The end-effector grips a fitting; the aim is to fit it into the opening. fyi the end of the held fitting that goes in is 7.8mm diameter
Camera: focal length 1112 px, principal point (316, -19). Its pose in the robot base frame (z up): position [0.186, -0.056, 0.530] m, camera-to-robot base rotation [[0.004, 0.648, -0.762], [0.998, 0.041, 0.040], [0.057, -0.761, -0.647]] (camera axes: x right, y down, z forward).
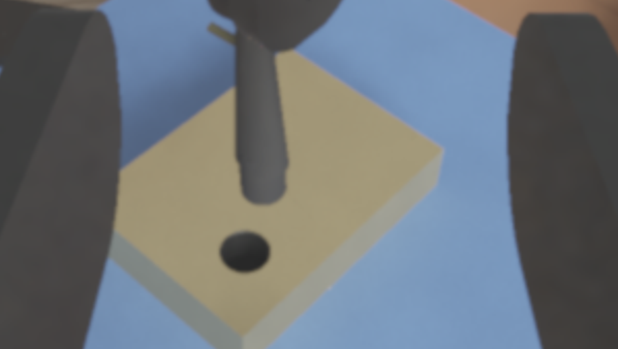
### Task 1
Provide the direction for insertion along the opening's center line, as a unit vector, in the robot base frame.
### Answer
[0.00, 0.00, -1.00]

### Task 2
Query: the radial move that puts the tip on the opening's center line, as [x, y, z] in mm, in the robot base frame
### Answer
[-3.1, -2.9, 0.0]

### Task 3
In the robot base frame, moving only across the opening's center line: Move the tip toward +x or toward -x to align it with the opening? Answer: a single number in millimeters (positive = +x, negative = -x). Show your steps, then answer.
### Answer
Move to the right ≈ -2.9 mm, along [-0.01, 1.00, 0.00]
Move further from the camera ≈ 3.1 mm, along [-1.00, -0.01, 0.00]
x: -2.9 × -0.01 + 3.1 × -1.0 = -3.1 mm
Final answer: -3.1

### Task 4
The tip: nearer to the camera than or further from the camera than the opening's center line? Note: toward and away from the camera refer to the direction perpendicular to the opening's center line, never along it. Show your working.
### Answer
Tip at (263, 189), opening at (245, 251)
Gap along the axis ≈ 21.8 mm
Pushed straight in, it lands at (260, 266)
Its miss has a component of 14.5 px nearer to the camera
Scale that way ≈ 4.61 px/mm
Offset = 14.5 / 4.61 = 3.1 mm
Final answer: Nearer

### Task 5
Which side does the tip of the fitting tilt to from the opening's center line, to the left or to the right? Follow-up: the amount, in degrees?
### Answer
4 degrees right

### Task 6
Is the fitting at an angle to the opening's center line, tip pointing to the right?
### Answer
Yes

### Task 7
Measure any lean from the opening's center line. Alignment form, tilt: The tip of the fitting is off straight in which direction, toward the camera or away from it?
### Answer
The tip is off straight by 4° toward the camera.

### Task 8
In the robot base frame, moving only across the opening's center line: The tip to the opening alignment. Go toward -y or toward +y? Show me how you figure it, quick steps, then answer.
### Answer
Move to the right ≈ -2.9 mm, along [-0.01, 1.00, 0.00]
Move further from the camera ≈ 3.1 mm, along [-1.00, -0.01, 0.00]
y: -2.9 × 1.0 + 3.1 × -0.01 = -2.9 mm
Final answer: -y

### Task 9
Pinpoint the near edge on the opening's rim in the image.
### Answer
(244, 272)

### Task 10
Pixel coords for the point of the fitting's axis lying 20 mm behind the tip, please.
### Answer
(258, 101)

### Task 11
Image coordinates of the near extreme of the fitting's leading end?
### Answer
(263, 206)

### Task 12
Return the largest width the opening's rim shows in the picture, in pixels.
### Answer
48

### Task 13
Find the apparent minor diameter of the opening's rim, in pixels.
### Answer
40

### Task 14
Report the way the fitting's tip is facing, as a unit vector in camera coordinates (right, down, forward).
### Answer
[0.02, 0.80, 0.60]

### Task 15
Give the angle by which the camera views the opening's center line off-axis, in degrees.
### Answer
36

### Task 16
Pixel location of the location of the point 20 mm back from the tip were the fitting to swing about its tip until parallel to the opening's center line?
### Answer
(267, 107)
